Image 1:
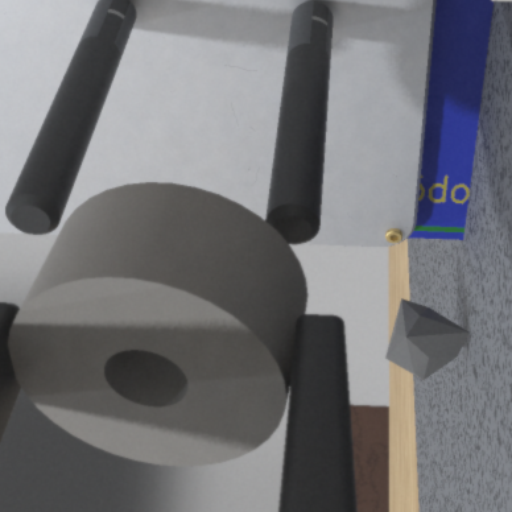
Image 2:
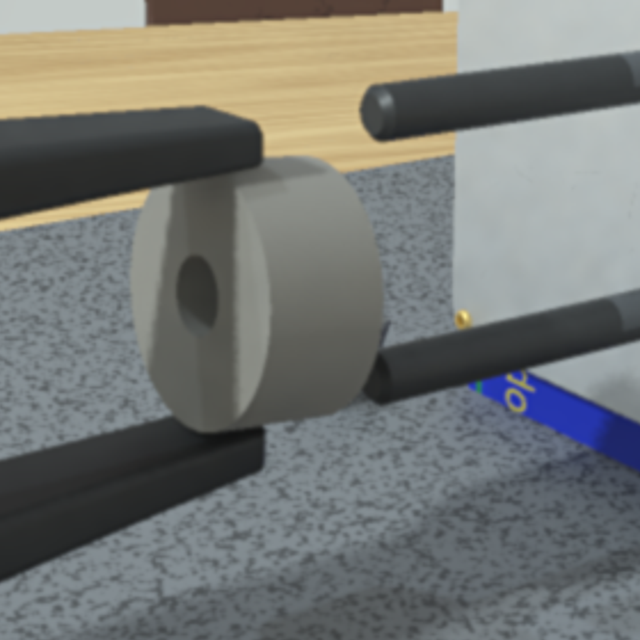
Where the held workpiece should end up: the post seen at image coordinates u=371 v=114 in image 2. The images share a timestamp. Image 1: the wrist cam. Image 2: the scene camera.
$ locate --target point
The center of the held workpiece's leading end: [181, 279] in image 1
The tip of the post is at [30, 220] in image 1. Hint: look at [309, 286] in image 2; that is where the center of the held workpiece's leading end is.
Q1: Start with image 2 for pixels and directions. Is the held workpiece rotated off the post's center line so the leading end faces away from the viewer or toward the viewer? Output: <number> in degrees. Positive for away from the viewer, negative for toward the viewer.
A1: 2

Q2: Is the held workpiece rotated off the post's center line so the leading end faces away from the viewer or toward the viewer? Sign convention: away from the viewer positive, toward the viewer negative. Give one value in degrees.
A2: 2

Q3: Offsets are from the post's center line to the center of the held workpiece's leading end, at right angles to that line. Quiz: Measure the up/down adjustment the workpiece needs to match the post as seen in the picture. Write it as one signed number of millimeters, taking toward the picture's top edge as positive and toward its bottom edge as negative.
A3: +24 mm

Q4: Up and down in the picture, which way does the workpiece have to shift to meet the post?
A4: Up

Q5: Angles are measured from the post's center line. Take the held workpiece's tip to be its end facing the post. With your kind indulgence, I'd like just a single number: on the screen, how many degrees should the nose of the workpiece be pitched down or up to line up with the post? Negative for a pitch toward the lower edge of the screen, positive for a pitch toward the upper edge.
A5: +6°

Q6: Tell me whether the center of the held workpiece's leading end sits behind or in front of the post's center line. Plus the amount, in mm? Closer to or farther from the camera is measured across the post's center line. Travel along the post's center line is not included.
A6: Behind, 10 mm

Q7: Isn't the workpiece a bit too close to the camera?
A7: No
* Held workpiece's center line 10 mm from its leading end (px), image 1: [164, 328]
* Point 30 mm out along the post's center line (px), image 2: [195, 138]
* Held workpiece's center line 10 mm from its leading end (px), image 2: [252, 291]
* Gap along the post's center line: 10 mm
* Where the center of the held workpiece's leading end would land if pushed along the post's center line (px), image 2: [362, 275]
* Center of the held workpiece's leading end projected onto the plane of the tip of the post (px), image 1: [191, 235]
